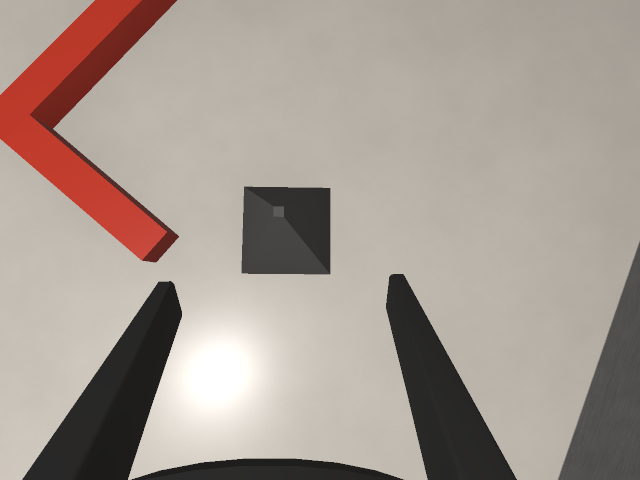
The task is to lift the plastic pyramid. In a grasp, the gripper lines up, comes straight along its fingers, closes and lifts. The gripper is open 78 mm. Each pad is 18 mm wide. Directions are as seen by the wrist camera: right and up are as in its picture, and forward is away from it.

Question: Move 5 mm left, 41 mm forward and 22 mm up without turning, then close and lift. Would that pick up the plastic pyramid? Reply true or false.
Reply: false

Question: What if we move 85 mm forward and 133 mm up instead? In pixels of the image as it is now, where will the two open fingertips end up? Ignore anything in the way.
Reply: (230, 50) and (362, 48)

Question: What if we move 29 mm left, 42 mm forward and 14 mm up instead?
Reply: (148, 255) and (312, 250)

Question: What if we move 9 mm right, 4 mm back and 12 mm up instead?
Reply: (198, 266) and (413, 259)

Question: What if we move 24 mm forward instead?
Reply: (198, 289) and (378, 283)
